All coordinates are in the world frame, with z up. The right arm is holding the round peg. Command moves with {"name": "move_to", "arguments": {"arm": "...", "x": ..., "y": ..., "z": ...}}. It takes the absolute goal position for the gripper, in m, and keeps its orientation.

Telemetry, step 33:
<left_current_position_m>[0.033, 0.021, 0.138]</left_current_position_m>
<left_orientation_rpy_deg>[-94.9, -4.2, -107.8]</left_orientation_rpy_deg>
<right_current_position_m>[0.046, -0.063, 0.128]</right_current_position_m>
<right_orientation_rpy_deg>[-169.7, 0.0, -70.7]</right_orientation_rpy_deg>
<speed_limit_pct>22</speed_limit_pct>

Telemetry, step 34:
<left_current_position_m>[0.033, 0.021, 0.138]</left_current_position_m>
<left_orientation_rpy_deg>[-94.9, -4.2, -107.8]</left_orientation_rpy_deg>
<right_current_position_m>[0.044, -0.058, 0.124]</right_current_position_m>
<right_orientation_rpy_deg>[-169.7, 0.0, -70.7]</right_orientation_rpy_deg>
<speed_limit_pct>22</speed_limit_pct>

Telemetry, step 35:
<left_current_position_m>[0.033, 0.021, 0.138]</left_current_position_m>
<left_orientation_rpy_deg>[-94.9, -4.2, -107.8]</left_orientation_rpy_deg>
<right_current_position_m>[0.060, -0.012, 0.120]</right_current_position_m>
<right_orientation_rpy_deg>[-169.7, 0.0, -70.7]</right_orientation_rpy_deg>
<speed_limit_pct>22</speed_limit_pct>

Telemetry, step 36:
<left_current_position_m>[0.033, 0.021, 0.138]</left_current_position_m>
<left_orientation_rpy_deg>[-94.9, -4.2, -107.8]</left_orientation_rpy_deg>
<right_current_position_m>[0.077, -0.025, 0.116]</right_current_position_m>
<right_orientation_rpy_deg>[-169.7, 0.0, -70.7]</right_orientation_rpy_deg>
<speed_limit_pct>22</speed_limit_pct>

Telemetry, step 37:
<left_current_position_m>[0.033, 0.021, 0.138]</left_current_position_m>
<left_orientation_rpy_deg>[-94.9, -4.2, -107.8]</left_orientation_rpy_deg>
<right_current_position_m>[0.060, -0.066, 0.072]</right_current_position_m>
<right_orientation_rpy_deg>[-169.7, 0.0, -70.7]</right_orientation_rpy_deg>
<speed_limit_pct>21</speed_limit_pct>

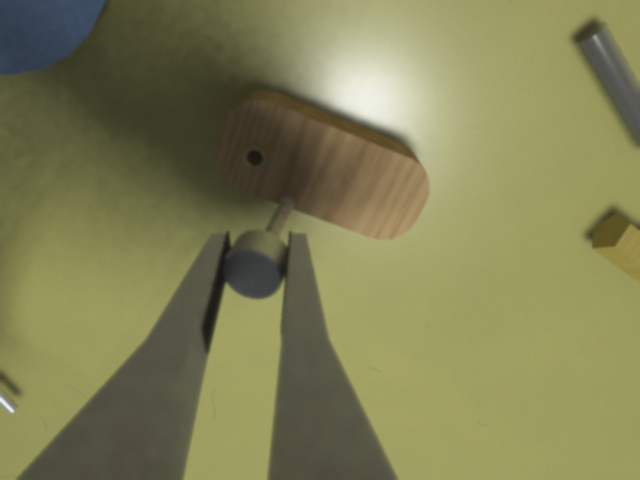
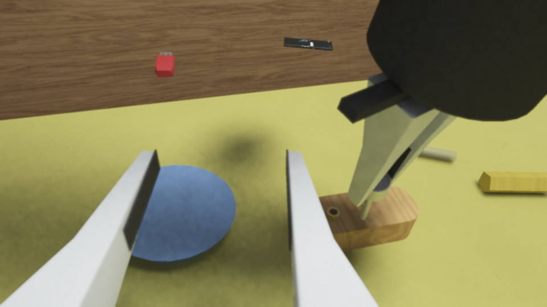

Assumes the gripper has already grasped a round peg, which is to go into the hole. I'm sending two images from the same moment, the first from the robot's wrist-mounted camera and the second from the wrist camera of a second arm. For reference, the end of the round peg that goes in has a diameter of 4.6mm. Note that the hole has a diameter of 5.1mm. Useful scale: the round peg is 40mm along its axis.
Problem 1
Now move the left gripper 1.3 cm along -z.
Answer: {"name": "move_to", "arguments": {"arm": "left", "x": 0.033, "y": 0.021, "z": 0.125}}
